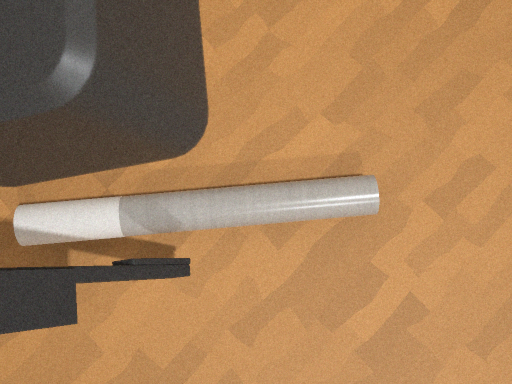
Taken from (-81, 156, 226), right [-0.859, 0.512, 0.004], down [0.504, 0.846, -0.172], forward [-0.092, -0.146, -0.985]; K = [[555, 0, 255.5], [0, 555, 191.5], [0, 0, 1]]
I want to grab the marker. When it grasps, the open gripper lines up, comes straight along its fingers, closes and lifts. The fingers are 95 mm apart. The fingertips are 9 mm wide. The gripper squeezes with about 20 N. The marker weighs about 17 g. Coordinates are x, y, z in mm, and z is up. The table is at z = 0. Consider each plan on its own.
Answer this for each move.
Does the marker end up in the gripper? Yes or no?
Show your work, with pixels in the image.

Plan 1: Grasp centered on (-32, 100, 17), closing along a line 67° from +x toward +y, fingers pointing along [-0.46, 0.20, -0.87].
Open fingertips: (55, 107) and (74, 355)
Their height above the table: 17 mm
Way in: clear.
The fingers overlap it by 2 mm from their tips.
They meet a corner or a slope.
That's too steep for friction to hold.
Answer: No

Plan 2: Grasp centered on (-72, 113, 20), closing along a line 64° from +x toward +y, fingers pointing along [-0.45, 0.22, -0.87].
Open fingertips: (166, 82) and (179, 331)
Their height above the table: 20 mm
Way in: clear.
Between the pads: nothing. They close 2 mm short of it.
Answer: No

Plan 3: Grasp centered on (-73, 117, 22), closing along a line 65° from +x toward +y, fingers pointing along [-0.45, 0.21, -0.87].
Open fingertips: (170, 86) and (189, 338)
Their height above the table: 22 mm
Way in: clear.
Between the pads: nothing. They close 4 mm short of it.
Answer: No
